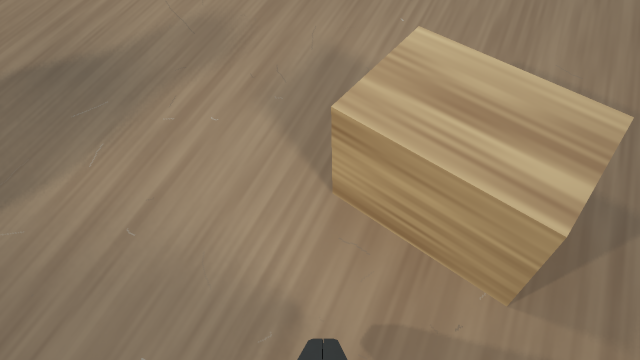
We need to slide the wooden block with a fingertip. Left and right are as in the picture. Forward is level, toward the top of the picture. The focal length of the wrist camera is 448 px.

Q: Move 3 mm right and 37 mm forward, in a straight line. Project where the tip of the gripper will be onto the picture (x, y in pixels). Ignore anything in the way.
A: [331, 220]

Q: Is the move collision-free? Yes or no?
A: Yes

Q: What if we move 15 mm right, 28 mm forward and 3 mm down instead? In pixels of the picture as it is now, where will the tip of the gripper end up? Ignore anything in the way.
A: [371, 253]

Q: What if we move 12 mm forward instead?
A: [323, 300]

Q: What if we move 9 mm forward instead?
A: [323, 309]
